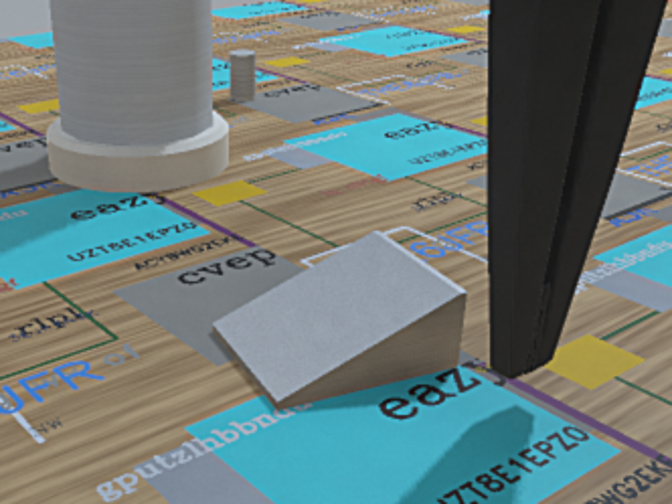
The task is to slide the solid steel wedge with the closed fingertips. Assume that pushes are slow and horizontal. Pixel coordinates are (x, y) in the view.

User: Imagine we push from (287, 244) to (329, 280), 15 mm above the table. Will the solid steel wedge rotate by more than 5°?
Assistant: No.
